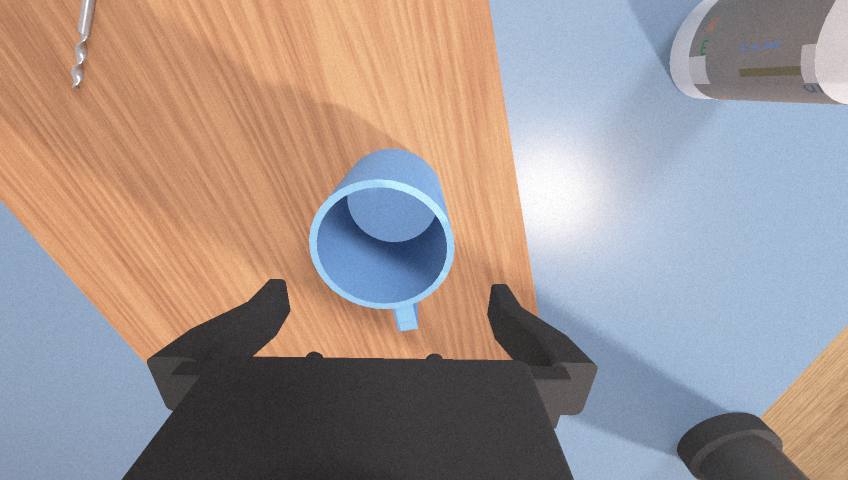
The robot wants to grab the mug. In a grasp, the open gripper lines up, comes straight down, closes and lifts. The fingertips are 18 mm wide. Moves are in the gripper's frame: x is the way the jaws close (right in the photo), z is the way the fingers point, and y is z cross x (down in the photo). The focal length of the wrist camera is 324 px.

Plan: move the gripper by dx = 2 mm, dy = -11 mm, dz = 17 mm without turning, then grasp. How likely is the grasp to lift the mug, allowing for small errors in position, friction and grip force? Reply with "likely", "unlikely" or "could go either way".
could go either way
